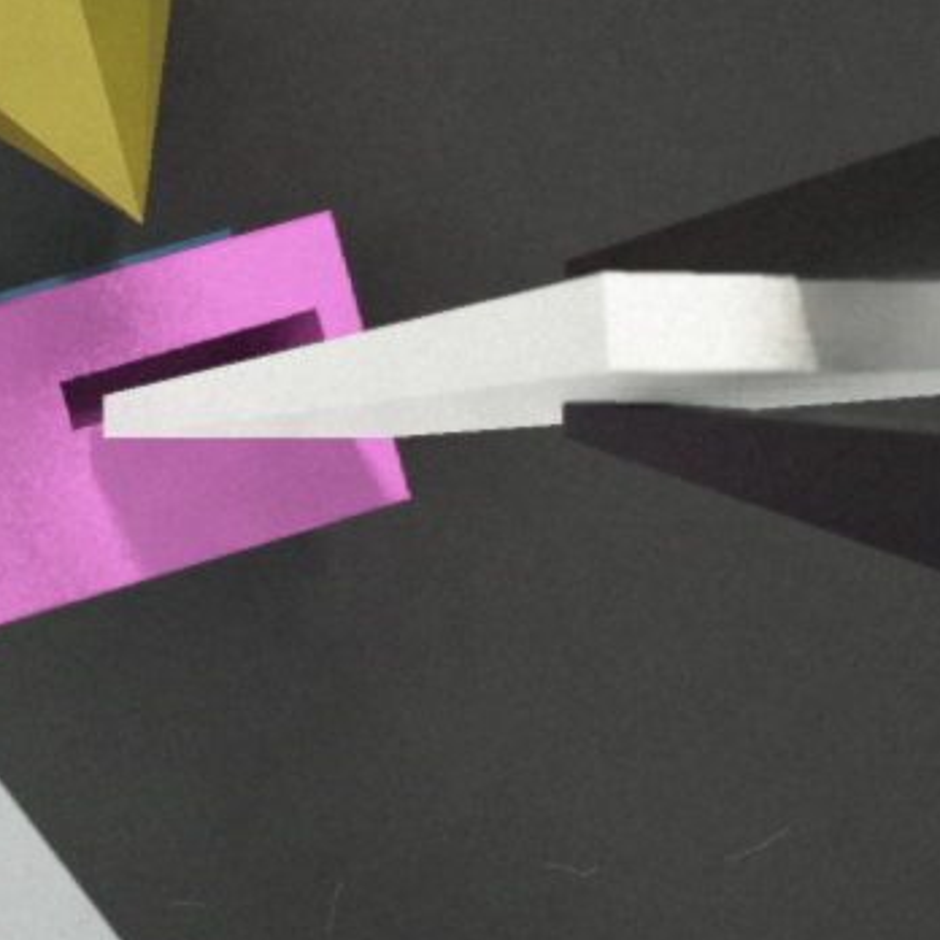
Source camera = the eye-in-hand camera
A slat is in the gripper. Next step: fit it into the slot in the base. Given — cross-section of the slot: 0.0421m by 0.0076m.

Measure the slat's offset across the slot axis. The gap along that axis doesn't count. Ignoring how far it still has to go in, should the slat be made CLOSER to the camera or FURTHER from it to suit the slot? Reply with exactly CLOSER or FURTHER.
CLOSER
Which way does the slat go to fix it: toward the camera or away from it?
Toward the camera, 2.3 mm.
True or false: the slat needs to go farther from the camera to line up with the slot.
False
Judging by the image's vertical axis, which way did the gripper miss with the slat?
Down
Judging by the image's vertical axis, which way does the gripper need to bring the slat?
Up
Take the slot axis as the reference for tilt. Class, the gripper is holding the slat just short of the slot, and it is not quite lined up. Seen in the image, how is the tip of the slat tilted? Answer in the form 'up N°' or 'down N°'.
down 6°
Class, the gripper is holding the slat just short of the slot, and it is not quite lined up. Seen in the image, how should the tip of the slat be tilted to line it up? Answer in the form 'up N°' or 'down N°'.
up 6°
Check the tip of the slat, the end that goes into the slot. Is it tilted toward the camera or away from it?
Toward the camera
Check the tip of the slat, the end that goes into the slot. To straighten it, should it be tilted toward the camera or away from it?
Away from it
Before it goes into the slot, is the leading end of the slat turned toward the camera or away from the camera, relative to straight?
toward
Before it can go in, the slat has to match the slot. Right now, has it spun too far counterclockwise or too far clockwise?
clockwise
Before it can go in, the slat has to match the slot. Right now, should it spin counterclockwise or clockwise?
counterclockwise
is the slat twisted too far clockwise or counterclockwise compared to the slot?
clockwise
